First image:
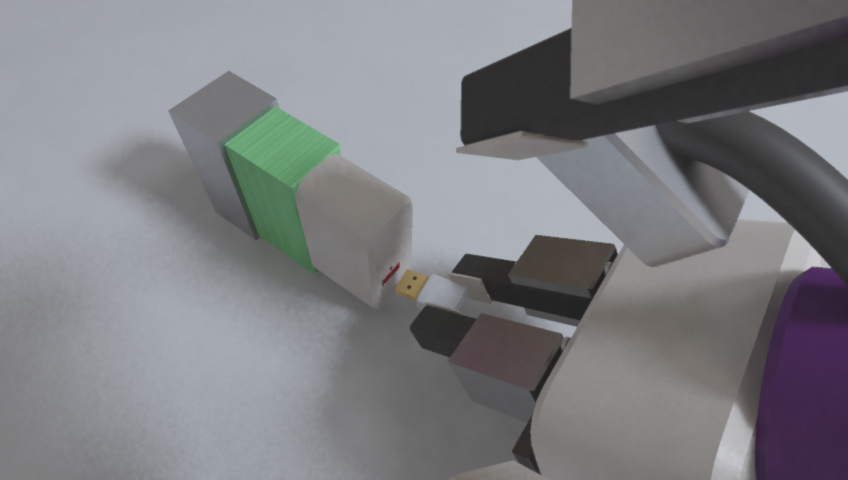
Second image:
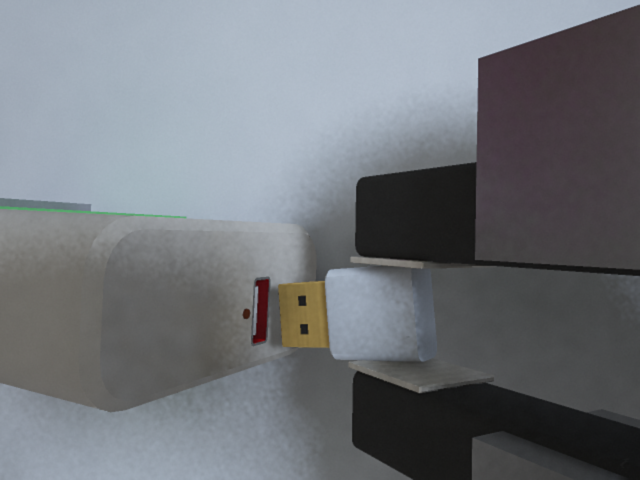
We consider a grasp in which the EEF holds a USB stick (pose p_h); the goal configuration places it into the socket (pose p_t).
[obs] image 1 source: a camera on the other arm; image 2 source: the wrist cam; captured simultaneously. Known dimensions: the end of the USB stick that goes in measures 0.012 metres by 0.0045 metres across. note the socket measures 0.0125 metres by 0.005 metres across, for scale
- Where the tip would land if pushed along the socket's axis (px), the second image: [260, 310]
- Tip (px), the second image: [286, 314]
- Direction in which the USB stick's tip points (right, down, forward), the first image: [-0.88, -0.32, 0.35]
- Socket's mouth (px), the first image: [390, 274]
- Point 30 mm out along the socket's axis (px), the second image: [404, 330]
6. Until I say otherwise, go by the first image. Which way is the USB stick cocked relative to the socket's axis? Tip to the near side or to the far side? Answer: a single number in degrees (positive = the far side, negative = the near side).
3
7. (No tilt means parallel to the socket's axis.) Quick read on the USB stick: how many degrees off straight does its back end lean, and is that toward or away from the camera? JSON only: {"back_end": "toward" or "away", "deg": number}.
{"back_end": "toward", "deg": 3}
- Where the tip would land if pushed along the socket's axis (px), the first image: [390, 274]
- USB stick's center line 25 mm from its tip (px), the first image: [451, 301]
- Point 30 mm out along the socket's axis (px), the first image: [444, 309]
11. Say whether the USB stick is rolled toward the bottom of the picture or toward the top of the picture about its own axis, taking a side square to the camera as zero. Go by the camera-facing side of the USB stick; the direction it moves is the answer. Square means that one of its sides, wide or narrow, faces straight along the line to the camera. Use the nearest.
Up
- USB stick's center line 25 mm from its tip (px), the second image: [401, 311]
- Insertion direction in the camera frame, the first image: [-0.81, -0.50, 0.32]
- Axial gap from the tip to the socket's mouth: 6.0 mm
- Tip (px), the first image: [401, 281]
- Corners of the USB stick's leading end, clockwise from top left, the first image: [407, 268], [408, 273], [395, 293], [394, 288]
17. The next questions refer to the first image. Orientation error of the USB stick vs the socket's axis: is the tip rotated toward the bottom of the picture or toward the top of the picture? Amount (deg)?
Down, 11°
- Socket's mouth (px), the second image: [260, 310]
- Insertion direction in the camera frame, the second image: [-0.88, -0.05, 0.46]
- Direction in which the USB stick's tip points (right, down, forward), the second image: [-0.82, 0.10, 0.57]
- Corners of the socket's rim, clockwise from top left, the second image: [255, 280], [269, 278], [266, 340], [252, 344]
